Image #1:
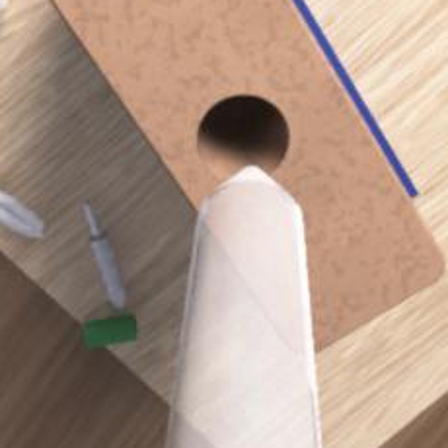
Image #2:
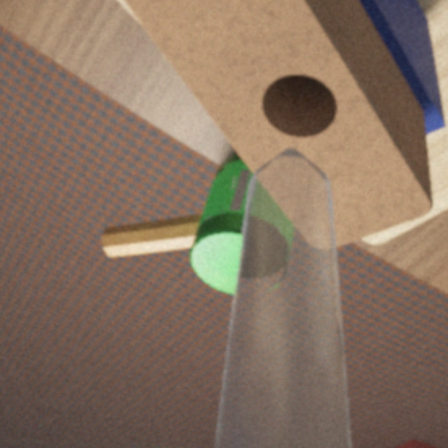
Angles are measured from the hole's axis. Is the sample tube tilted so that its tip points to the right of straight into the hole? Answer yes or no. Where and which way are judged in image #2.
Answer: no

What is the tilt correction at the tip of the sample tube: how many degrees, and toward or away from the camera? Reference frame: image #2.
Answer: 9.1° toward the camera

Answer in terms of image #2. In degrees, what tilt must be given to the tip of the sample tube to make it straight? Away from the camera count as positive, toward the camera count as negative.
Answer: -9.1°

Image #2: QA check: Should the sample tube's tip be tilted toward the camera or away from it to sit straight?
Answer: The tip should be tilted 9.1° toward the camera.
